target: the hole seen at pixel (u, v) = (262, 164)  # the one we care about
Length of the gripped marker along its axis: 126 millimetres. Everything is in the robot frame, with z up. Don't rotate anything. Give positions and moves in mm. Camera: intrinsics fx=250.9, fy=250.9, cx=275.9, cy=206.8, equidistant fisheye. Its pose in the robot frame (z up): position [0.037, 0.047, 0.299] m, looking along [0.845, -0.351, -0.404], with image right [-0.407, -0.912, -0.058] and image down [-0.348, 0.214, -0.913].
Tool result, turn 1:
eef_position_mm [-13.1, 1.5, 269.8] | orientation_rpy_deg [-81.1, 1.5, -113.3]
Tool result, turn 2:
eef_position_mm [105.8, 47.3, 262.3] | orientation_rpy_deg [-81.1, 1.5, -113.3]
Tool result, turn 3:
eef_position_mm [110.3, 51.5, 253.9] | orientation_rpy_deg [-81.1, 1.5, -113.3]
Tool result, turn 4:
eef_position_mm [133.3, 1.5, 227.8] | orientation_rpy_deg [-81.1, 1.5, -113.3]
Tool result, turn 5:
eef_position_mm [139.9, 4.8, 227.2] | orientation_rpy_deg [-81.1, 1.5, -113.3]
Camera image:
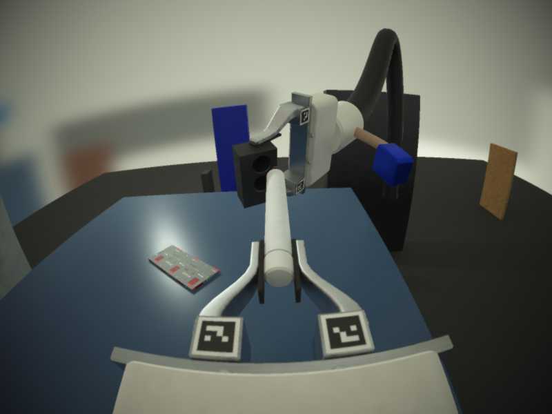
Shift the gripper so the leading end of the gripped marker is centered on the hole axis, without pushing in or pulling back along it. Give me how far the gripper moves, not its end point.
[-0.6, 11.5, 1.9]
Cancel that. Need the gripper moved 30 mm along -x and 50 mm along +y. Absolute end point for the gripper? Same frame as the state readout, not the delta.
[109.9, 54.8, 227.2]
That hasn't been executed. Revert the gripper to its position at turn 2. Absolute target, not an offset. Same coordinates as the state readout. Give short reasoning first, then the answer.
Now at [139.9, 4.8, 227.2]
Move by [-34.1, 42.5, 35.1]
x: 139.9 - 34.1 = 105.8
y: 4.8 + 42.5 = 47.3
z: 227.2 + 35.1 = 262.3
So: [105.8, 47.3, 262.3]
